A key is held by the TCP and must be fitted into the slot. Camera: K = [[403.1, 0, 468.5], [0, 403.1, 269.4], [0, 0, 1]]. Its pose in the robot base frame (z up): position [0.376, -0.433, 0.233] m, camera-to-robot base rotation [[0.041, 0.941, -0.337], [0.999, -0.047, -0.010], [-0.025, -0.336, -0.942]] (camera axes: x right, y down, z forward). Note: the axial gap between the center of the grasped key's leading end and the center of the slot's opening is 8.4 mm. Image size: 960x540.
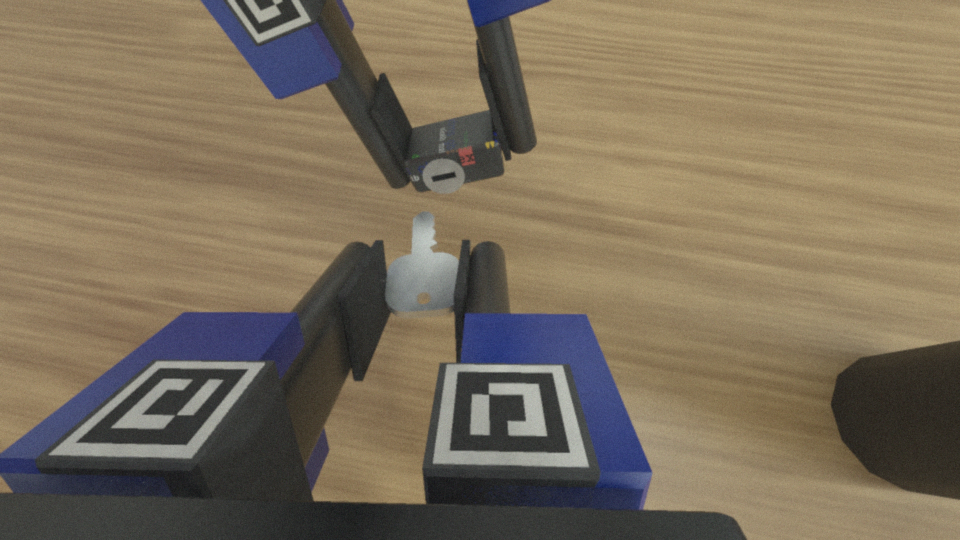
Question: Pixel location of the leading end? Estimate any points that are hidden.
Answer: [425, 213]

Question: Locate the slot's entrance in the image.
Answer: [443, 176]

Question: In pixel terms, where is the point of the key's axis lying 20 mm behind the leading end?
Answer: [424, 257]

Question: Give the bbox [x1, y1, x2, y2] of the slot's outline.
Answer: [430, 171, 456, 182]

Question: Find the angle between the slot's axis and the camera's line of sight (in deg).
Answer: 36 degrees

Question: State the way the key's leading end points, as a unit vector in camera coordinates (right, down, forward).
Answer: [-0.06, -0.74, 0.67]

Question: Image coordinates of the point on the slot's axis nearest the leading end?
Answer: [442, 192]

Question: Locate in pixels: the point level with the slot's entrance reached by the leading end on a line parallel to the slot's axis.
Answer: [427, 197]

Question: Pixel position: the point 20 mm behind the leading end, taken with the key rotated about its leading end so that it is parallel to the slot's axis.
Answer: [421, 258]

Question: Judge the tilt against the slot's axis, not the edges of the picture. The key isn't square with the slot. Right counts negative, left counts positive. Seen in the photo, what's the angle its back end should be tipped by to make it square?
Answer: 3°

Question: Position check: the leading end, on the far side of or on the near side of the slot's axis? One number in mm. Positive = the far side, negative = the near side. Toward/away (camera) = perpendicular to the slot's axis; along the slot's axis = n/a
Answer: 9

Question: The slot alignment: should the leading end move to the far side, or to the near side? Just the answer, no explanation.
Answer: Near side

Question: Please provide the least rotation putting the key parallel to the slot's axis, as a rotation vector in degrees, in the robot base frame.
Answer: [1, 1, -3]

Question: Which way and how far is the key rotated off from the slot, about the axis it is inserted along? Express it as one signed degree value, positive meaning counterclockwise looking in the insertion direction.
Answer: -12°

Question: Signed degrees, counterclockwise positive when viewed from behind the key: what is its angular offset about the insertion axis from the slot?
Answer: -12

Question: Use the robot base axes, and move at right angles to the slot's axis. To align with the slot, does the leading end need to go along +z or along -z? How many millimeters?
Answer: +z, 8 mm

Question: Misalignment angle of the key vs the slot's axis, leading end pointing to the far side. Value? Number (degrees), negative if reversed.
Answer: 1

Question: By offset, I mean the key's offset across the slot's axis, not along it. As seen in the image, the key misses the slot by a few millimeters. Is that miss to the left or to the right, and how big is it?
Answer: To the left, 5 mm

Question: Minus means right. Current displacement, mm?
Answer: 5 mm
